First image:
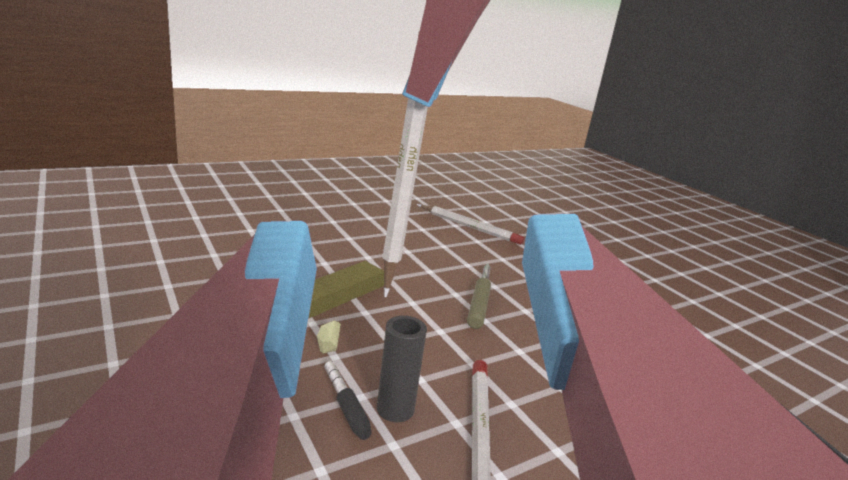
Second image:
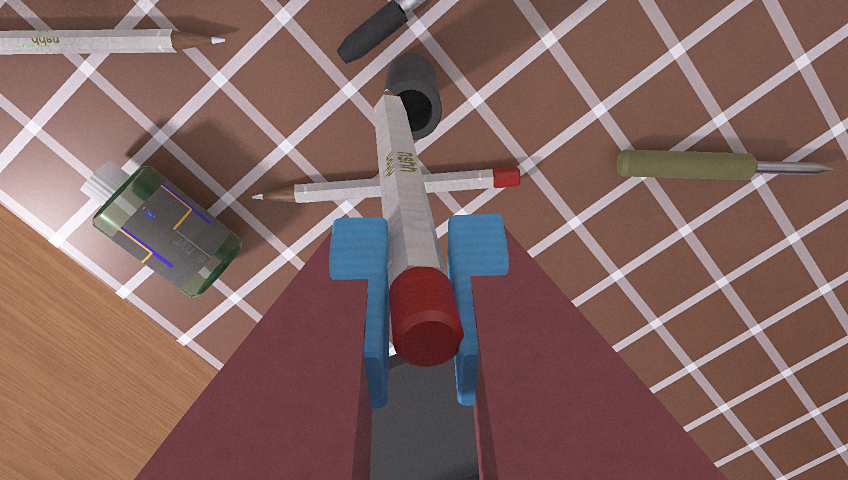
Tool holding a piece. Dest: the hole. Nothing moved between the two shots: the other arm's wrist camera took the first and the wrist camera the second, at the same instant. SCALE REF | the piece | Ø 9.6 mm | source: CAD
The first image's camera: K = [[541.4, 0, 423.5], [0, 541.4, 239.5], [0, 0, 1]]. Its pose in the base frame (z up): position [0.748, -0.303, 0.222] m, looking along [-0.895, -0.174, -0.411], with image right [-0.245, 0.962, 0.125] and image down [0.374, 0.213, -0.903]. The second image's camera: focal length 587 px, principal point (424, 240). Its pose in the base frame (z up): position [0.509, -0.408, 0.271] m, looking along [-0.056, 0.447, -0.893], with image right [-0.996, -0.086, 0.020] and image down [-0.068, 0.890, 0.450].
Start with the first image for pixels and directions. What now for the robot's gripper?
Swing the piece's tail end 3 degrees left and 4 degrees to the near side, pivoting on its leading end. Move the piece 13.1 mm right and 6.1 mm to the far side. Then guide it straight in.
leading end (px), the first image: (385, 296)
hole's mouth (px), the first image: (406, 326)
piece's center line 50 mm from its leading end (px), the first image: (400, 205)
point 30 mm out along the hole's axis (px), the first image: (413, 278)
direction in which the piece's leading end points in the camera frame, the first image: [-0.17, 0.92, 0.34]
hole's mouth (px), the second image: (411, 111)
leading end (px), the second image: (386, 90)
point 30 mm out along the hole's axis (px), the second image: (411, 134)
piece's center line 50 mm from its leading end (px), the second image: (395, 142)
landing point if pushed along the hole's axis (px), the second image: (388, 77)
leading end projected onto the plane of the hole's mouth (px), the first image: (381, 329)
